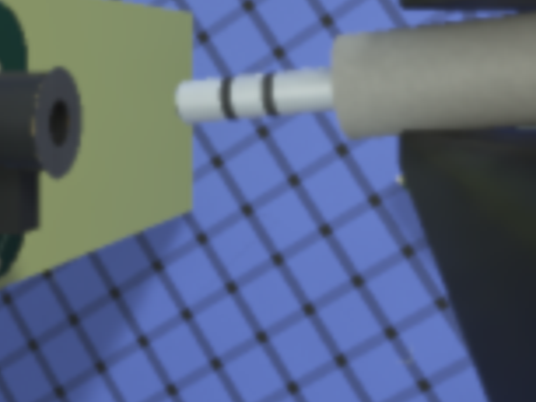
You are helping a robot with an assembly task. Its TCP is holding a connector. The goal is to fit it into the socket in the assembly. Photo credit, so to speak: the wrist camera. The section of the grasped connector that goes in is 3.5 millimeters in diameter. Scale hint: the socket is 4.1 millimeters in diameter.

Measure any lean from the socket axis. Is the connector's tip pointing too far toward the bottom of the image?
Yes

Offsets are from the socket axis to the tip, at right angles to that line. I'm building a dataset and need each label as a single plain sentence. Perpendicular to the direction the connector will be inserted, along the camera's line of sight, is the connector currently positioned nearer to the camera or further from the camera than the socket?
It is positioned further from the camera.

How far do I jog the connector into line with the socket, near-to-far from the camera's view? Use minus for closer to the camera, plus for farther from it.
-1.4 mm

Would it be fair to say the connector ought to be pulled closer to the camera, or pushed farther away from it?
pulled

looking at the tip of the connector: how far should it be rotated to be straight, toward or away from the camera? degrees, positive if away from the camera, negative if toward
-6°

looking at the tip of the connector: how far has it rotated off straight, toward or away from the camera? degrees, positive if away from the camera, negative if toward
+6°

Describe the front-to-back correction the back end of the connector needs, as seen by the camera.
Leaning away from the camera

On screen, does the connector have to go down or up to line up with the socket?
Down
